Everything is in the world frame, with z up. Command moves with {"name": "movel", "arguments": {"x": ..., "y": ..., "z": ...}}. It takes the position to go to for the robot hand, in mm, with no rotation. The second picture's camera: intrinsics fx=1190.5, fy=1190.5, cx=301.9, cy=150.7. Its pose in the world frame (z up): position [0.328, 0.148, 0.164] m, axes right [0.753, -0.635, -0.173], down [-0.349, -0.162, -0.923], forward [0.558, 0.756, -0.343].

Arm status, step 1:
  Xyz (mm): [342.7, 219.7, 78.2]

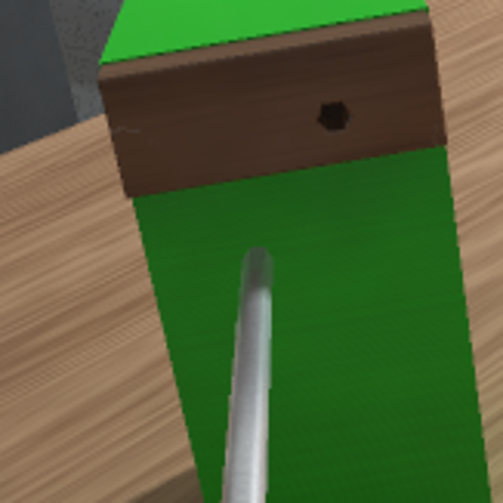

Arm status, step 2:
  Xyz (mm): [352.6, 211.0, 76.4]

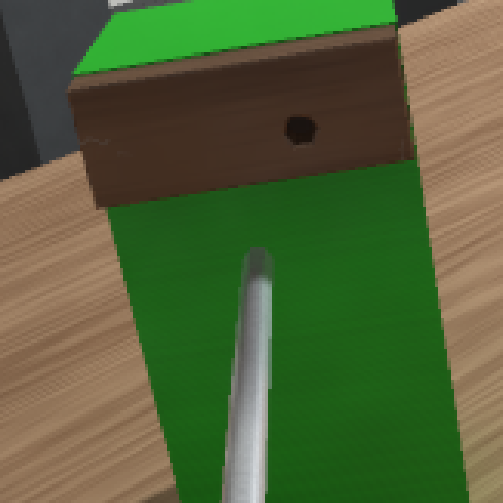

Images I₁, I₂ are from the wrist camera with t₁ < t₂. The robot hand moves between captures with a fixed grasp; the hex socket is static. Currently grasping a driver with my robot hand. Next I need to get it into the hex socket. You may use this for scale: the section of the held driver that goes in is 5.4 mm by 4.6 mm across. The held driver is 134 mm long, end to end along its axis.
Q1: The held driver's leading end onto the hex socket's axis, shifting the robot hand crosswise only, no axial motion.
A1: {"name": "movel", "arguments": {"x": 360.9, "y": 203.7, "z": 96.7}}
